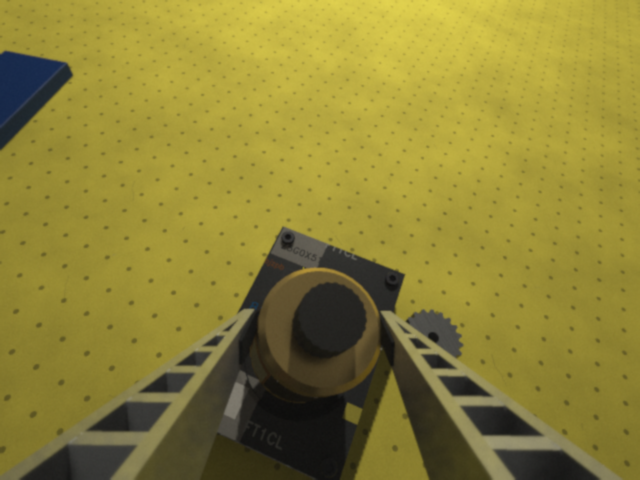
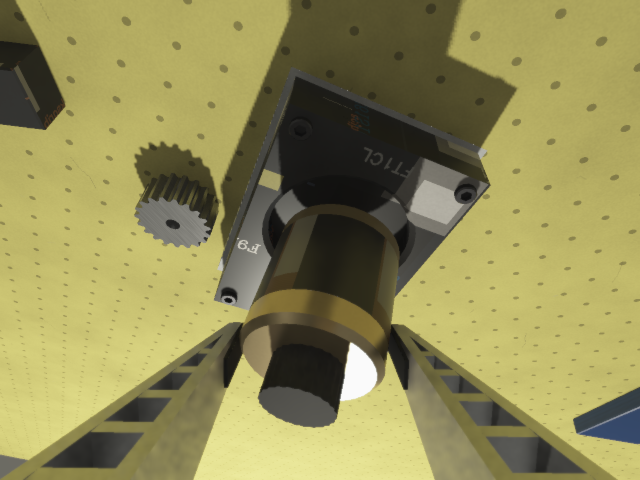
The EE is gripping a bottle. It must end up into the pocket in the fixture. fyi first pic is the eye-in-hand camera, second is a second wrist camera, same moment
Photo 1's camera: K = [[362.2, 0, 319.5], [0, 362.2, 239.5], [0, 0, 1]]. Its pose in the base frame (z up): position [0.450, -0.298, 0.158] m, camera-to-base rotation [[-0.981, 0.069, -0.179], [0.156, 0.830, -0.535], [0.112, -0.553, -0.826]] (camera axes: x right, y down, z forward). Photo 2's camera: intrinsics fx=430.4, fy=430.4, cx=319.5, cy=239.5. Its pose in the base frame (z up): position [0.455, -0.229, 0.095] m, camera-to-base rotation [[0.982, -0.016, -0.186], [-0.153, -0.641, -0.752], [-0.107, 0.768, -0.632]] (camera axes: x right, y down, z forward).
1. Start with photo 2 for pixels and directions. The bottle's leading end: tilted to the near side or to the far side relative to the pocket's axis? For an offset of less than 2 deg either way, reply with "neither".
neither
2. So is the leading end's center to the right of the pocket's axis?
yes
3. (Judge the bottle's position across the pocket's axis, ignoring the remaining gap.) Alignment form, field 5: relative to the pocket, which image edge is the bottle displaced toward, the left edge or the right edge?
Right edge
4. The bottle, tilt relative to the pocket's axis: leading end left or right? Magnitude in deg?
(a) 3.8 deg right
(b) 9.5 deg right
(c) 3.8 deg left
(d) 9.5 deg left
b
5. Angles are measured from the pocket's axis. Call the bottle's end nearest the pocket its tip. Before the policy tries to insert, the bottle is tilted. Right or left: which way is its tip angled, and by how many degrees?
Right, 9.5 degrees
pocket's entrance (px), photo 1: (300, 352)
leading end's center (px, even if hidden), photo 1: (298, 350)
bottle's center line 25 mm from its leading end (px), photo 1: (310, 339)
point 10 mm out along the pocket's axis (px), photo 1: (300, 348)
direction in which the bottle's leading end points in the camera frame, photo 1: [-0.22, 0.44, 0.87]
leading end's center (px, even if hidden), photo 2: (340, 247)
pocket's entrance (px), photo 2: (338, 238)
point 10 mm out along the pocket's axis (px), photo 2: (337, 258)
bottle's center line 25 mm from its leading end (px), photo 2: (325, 303)
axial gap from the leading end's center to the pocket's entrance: 4.3 mm
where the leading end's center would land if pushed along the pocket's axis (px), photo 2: (340, 238)
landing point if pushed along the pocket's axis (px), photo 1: (298, 352)
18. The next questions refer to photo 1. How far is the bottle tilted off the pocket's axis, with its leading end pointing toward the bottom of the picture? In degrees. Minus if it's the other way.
0.6
